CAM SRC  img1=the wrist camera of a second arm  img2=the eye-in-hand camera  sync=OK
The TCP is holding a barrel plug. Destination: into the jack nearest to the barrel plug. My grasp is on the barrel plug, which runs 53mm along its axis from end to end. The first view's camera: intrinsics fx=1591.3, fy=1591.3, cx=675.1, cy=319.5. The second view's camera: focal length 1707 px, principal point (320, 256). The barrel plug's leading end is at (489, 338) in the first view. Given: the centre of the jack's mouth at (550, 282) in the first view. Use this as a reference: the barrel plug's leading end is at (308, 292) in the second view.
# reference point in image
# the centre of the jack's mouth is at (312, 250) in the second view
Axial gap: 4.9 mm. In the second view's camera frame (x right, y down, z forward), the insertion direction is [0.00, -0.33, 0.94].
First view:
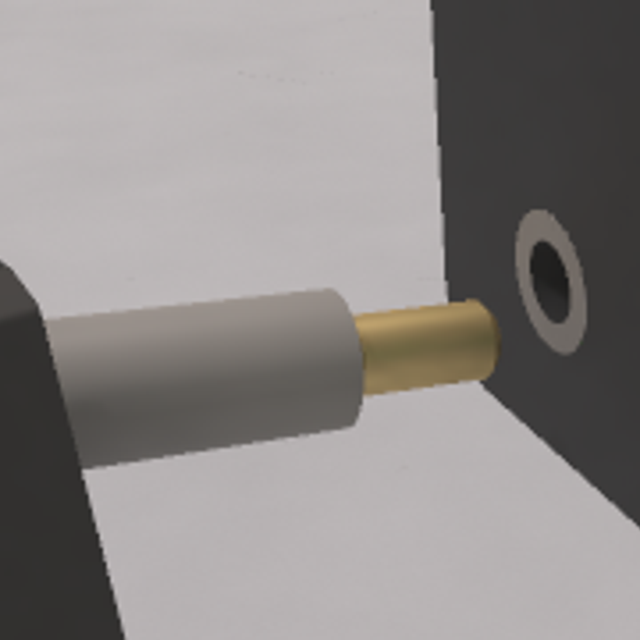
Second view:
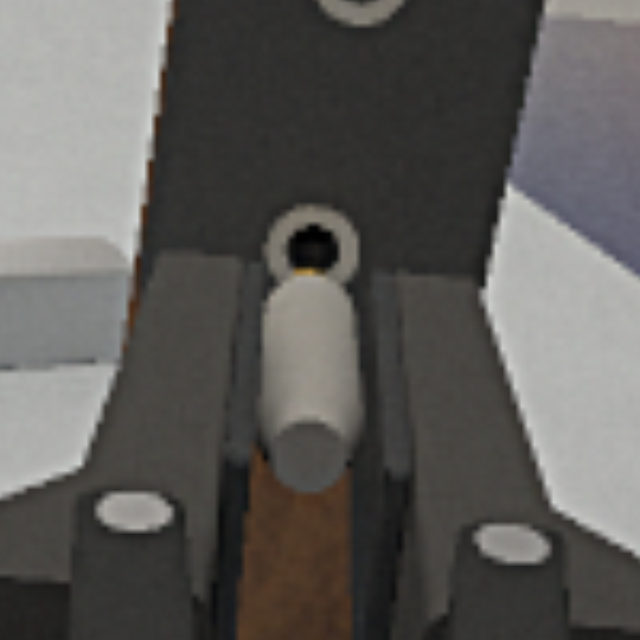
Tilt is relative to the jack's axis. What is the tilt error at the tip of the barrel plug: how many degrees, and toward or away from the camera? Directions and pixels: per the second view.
6.3° away from the camera
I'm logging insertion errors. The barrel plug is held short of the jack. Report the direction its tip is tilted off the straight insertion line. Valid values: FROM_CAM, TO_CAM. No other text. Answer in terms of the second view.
FROM_CAM
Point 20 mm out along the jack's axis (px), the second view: (312, 316)
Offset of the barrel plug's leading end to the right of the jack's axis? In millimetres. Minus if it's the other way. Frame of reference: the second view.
-0.4
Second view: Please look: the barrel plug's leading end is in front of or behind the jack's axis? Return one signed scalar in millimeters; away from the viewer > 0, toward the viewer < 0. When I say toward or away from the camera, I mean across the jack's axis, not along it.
+3.1
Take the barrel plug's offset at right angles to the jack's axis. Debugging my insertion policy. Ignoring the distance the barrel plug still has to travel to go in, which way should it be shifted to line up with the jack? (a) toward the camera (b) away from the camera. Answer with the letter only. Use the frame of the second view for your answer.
a
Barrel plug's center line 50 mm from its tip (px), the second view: (309, 445)
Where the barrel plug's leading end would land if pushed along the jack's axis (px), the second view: (309, 277)
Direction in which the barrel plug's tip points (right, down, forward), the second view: [-0.01, -0.22, 0.97]
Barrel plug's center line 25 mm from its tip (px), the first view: (118, 387)
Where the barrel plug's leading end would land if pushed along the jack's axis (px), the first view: (551, 322)
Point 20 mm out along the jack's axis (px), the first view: (273, 347)
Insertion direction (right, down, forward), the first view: [0.84, -0.22, 0.49]
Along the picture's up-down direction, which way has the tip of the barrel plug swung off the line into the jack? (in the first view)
Downward
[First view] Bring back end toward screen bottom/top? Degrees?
Toward screen bottom, 5.9°
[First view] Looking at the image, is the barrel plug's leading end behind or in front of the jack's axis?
Behind
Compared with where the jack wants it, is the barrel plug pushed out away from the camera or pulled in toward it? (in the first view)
Pushed out
